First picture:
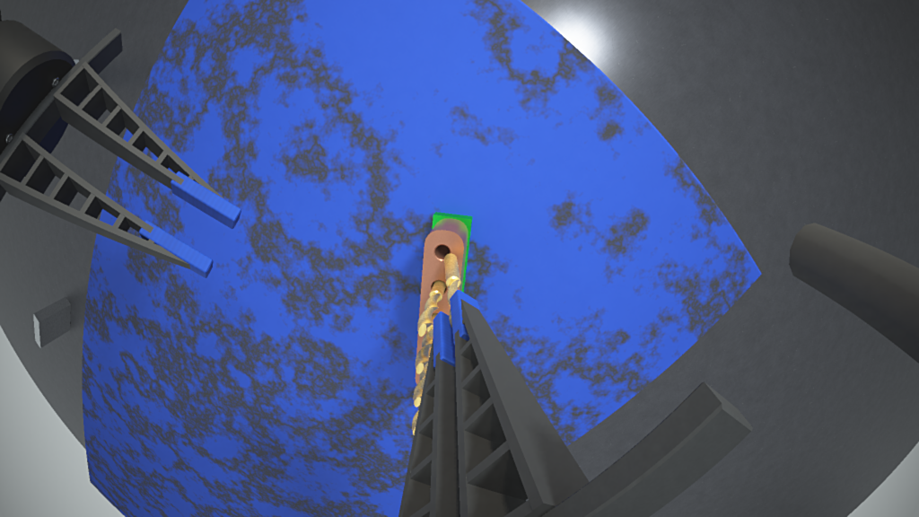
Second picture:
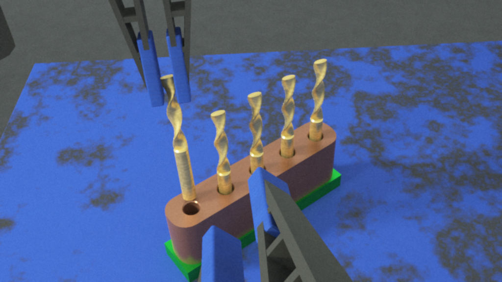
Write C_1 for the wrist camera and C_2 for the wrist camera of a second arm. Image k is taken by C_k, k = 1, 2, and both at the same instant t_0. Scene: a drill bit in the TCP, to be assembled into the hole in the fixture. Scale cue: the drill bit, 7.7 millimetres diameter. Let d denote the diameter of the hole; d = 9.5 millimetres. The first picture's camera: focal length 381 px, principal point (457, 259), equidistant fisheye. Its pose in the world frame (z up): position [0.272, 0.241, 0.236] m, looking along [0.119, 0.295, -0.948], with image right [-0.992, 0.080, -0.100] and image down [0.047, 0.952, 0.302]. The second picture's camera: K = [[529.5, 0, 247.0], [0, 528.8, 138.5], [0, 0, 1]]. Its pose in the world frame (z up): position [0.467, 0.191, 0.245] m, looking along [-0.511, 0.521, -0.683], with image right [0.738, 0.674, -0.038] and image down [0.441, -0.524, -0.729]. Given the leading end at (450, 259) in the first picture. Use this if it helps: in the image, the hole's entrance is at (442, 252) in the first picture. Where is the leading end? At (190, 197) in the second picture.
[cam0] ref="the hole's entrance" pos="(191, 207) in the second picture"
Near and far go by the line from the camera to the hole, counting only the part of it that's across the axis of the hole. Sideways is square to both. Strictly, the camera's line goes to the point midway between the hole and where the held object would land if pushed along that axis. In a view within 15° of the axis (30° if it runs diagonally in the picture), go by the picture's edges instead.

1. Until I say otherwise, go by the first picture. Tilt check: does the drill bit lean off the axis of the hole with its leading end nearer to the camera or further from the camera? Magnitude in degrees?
nearer, 1°
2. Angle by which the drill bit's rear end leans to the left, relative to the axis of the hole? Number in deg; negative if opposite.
-10
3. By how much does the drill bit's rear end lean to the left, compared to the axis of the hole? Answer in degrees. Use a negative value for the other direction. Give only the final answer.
-10
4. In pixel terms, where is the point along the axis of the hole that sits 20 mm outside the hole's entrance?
(437, 262)
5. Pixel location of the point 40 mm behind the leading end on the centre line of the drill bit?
(454, 288)
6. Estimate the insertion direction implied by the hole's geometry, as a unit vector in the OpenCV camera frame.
[0.10, -0.30, 0.95]
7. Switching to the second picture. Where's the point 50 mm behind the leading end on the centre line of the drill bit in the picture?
(175, 122)
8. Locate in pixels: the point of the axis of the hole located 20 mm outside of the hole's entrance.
(187, 184)
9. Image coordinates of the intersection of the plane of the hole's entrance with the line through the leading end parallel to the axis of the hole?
(190, 199)
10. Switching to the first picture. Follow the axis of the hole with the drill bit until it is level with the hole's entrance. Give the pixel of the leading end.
(450, 258)
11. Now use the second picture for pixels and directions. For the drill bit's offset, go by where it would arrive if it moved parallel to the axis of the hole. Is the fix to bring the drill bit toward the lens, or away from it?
Toward the lens, 6.3 mm.
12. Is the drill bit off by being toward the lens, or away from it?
Away from the lens, 6.3 mm.
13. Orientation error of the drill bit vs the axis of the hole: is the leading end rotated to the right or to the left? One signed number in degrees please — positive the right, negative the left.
+1
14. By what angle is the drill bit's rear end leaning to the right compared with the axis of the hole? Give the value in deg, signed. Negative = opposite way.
-1
